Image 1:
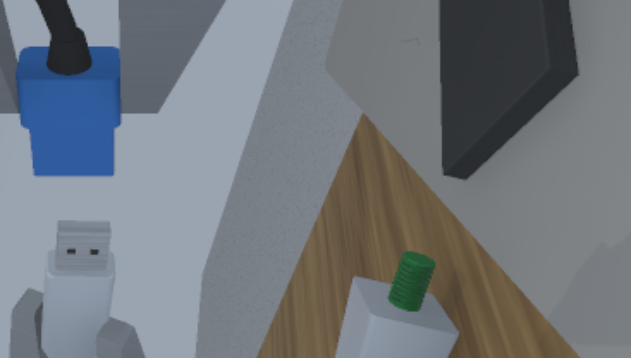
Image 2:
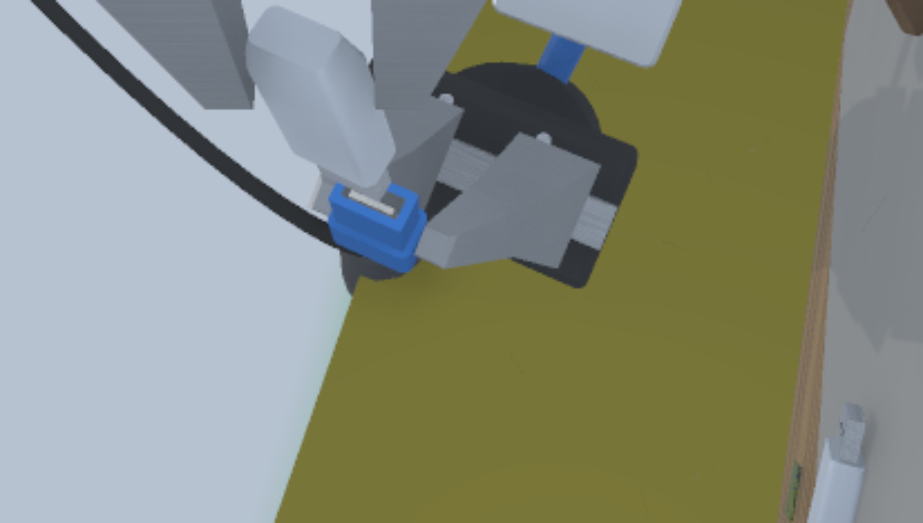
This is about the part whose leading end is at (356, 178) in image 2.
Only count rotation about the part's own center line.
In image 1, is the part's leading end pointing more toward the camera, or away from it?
Toward
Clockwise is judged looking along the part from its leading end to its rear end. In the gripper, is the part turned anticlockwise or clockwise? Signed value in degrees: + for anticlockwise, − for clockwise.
30
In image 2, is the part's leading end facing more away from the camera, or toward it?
Away
